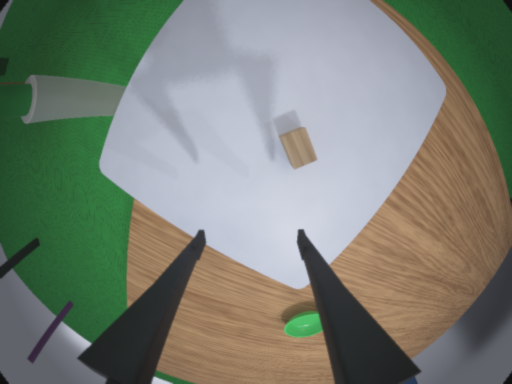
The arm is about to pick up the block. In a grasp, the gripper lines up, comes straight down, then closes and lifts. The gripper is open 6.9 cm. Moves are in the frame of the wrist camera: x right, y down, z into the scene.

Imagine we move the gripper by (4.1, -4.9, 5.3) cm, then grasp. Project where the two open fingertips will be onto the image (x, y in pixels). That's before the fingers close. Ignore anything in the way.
(258, 176) and (325, 176)

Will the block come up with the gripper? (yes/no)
no

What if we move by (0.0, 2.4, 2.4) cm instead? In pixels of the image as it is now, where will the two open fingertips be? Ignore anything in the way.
(213, 256) and (290, 256)

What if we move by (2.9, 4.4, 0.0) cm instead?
(243, 289) and (327, 285)
